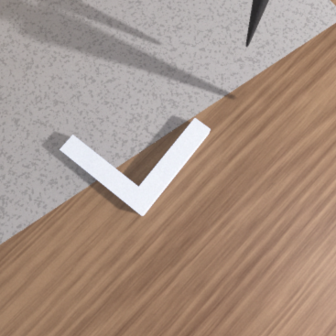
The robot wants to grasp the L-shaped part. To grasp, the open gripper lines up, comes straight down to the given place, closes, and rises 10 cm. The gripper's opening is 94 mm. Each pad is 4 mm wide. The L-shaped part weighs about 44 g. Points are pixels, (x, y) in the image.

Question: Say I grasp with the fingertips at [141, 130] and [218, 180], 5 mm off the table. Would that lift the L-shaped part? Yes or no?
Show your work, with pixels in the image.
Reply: Way in: clear.
The fingers overlap it by 7 mm from their tips.
Width at the pads: 19 mm
Once gripped, the pads press on it about 5° from head-on.
Weight: about 44 g
Center of mass: [139, 167], 43 mm horizontally from the middle of where it's gripped
The pads can hold that.
Answer: Yes
